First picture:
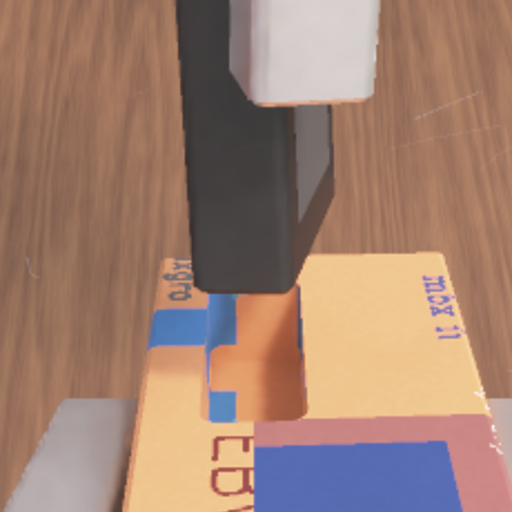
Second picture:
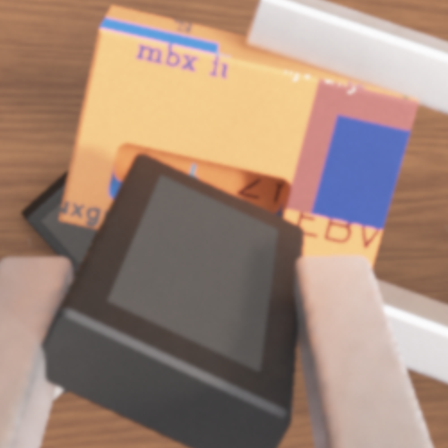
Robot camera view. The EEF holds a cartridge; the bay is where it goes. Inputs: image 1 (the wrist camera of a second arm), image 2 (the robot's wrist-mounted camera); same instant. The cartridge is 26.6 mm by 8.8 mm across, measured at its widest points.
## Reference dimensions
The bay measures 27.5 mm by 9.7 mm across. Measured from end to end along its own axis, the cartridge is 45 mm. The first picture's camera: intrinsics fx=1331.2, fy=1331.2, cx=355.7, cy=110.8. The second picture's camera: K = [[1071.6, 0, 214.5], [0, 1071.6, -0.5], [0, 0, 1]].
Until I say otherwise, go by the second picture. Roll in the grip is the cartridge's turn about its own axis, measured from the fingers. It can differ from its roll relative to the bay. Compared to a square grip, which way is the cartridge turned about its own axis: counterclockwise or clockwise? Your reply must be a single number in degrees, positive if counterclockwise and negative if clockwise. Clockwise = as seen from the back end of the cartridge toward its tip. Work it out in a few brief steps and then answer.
Across its tip, its midline runs from (129, 175) to (291, 251)
Square in the fingers, that would run from (122, 209) to (299, 217)
So it's rolled about 24° clockwise
=> -24
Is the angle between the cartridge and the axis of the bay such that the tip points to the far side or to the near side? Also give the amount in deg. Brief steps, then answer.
Tip at (210, 213)
30 mm back along its center line: (180, 322)
If it were straight, that would be at (201, 320)
The difference has a component of 4.8 px to the far side
At about 7.9 px/mm, that's 4.8 / 7.9 = 0.6 mm
Its back end leans asin(0.6 / 30) = 1° that way, so its tip points to the near side
=> 1 deg to the near side
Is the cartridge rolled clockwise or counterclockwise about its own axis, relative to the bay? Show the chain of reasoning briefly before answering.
Across its tip, its midline runs from (129, 175) to (291, 251)
Matched to the bay, that would run from (124, 191) to (297, 236)
So it's rolled about 11° clockwise
=> clockwise
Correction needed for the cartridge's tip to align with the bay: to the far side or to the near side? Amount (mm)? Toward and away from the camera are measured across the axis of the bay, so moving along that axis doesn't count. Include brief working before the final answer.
The second picture: tip at (210, 213), bay at (199, 189)
The first picture: tip at (270, 240), bay at (254, 344)
Let g be the gap along the axis, d the offset away from the second picture's camera, and s the offset to the right in the second picture
s ≈ 2.0 mm
In the second picture it looks 3.2 mm out along the axis: 0.38 g + 0.92 d - 0.01 s = 3.2
In the first picture it looks 9.5 mm out along the axis: 0.87 g - 0.06 d - 0.49 s = 9.5
Solving: g = 11.9 mm, d = -1.4 mm
=> 1.4 mm to the far side
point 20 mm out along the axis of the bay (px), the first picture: (250, 154)
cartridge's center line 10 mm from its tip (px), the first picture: (265, 138)
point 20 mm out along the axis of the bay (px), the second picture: (193, 246)
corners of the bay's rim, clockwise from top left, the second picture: (118, 140), (294, 180), (278, 237), (105, 198)
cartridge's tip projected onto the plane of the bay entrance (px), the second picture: (213, 181)
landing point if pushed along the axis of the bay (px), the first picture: (271, 352)
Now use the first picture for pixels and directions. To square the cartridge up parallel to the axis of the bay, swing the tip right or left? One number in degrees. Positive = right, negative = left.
-2
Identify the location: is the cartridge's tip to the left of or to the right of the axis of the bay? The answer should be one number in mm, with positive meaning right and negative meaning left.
1.7
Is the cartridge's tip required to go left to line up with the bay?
yes
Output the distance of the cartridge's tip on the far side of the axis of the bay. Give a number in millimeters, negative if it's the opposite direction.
-1.8
